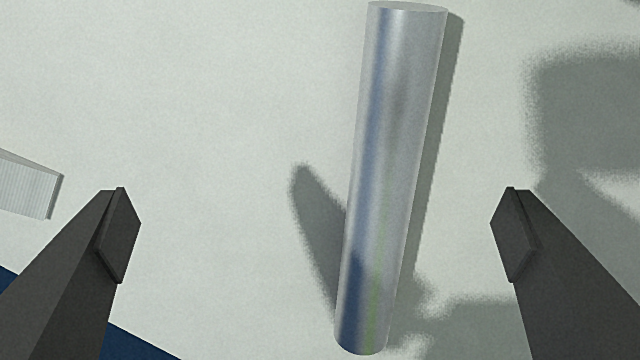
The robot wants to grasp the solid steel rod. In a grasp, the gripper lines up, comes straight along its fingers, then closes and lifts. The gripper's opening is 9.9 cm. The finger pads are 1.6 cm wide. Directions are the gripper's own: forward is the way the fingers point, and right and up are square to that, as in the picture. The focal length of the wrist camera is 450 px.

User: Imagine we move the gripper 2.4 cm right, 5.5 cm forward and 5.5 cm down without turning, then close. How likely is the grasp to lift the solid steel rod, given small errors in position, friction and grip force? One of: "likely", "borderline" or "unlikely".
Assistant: likely

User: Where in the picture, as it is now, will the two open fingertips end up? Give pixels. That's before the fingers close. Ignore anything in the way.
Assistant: [259, 187] and [481, 187]
